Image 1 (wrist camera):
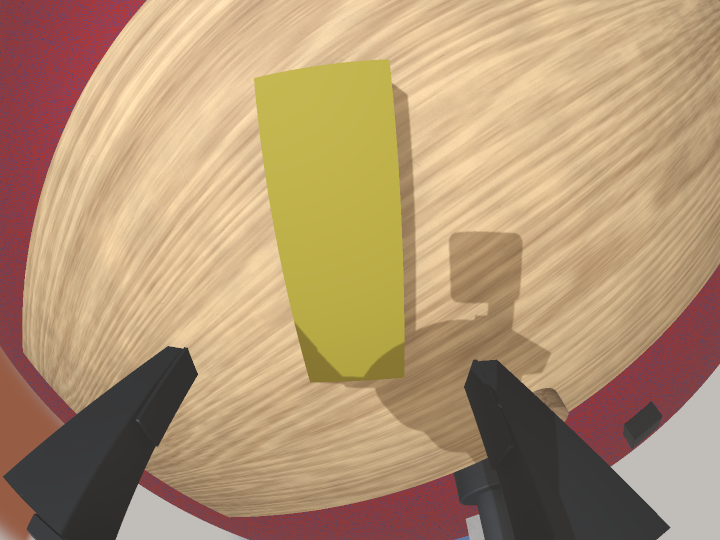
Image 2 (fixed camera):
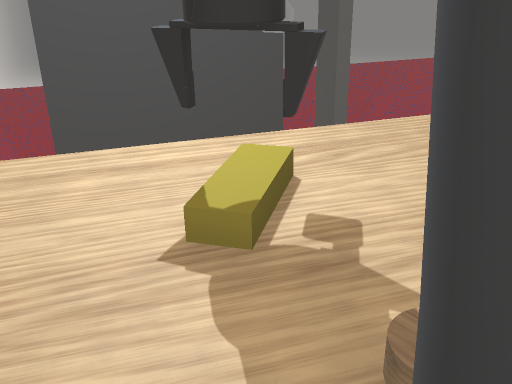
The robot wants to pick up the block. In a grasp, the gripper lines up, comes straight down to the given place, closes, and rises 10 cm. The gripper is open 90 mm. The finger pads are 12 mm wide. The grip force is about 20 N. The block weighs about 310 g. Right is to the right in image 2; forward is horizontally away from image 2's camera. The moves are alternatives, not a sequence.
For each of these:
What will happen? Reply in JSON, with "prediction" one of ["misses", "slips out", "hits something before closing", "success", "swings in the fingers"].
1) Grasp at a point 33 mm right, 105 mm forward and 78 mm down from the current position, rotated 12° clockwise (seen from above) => {"prediction": "slips out"}
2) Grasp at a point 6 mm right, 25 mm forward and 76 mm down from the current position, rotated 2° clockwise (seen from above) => {"prediction": "success"}
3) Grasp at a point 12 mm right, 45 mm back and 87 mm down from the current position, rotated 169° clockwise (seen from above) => {"prediction": "hits something before closing"}
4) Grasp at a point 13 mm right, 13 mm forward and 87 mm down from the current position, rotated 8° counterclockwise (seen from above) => {"prediction": "success"}
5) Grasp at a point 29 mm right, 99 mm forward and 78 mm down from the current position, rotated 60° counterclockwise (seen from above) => {"prediction": "hits something before closing"}
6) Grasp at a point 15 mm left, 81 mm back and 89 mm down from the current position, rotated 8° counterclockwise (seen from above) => {"prediction": "misses"}
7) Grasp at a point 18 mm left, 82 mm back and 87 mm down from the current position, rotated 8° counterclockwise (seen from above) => {"prediction": "misses"}
